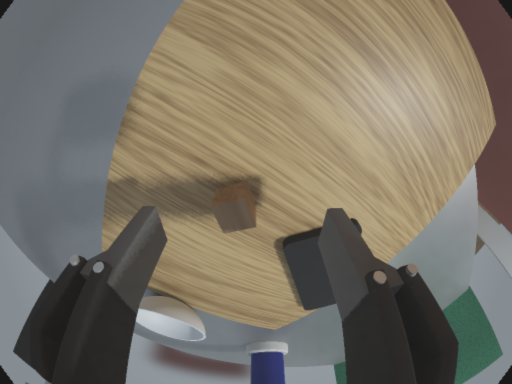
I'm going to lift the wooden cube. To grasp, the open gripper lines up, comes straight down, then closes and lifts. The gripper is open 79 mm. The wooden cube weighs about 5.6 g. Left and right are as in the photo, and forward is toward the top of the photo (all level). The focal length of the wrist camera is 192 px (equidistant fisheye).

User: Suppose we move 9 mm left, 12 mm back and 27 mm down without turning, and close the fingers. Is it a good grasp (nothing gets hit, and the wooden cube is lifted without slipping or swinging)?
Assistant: Yes

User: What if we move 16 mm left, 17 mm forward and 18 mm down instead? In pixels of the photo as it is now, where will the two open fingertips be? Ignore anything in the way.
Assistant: (142, 179) and (287, 178)

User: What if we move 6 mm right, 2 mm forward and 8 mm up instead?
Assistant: (167, 233) and (340, 234)
